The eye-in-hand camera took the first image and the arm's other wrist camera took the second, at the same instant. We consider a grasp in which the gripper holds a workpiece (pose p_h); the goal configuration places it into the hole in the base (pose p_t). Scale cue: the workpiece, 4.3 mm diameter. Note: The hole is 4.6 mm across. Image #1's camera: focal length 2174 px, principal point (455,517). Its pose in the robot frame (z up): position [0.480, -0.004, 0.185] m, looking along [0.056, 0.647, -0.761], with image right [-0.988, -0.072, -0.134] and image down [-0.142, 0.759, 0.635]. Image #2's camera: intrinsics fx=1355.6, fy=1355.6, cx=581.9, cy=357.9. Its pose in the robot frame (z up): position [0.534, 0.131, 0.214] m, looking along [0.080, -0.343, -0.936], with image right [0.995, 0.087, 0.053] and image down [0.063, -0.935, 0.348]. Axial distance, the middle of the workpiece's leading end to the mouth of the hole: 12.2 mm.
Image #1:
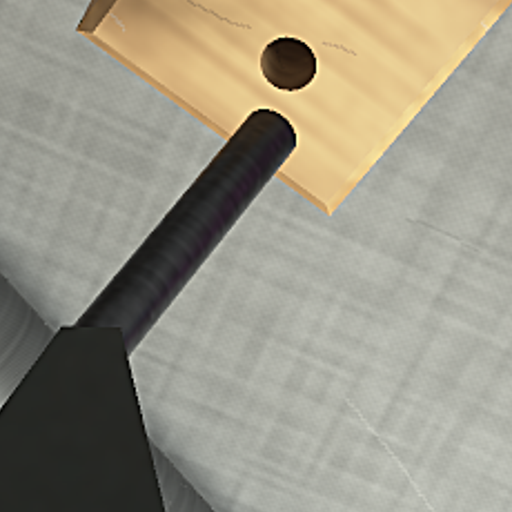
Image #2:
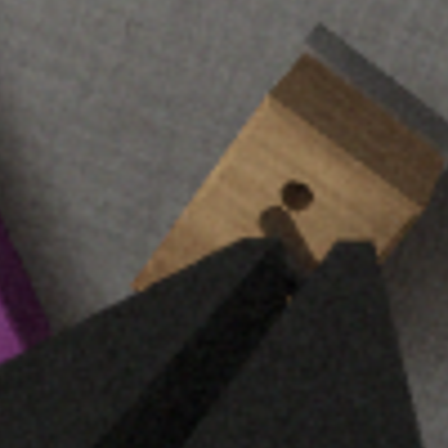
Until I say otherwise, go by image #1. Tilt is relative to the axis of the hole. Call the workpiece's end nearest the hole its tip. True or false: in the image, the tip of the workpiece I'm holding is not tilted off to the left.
True

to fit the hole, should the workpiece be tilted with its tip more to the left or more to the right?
left

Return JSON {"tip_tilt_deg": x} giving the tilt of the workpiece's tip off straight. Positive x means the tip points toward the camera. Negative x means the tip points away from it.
{"tip_tilt_deg": 16}

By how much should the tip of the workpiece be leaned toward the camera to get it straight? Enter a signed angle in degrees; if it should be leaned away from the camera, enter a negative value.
-16°

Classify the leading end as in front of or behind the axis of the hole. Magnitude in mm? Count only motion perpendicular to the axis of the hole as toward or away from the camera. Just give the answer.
behind, 0.9 mm

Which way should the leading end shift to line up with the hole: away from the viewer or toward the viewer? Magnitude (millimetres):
toward, 0.9 mm

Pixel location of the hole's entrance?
(288,64)

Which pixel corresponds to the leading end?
(271,133)

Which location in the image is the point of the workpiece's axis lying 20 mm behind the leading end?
(150,280)

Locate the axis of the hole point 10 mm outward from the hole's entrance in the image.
(275,111)

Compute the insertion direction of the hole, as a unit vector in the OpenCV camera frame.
[0.04, -0.55, 0.84]

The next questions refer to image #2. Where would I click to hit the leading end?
(275,222)

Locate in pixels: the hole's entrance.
(296,196)

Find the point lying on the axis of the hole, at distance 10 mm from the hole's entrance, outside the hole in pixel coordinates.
(279,222)

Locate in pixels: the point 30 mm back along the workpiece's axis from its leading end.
(300,270)

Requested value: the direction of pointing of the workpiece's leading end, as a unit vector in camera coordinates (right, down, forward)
[-0.30, -0.27, 0.92]

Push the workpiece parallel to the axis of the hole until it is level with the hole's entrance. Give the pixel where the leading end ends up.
(296,190)

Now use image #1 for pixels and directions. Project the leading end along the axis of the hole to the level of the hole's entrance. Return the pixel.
(287,74)

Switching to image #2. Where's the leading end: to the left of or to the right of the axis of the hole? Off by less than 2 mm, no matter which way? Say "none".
none
